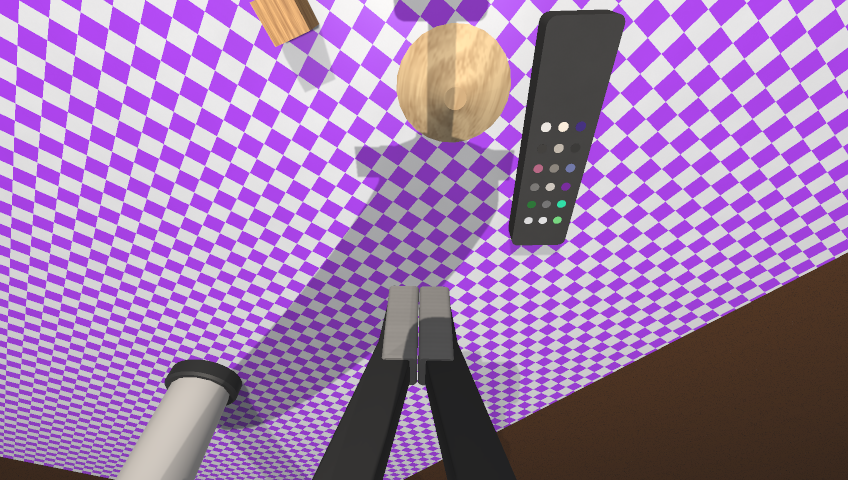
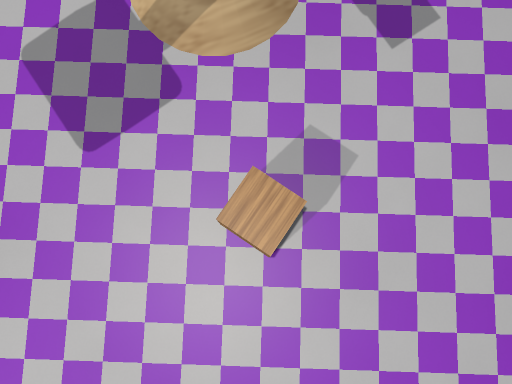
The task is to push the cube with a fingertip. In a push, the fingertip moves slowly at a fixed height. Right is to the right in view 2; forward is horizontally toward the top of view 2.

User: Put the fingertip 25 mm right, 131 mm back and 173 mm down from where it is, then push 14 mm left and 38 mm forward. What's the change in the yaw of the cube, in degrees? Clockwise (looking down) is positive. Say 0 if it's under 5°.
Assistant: -43
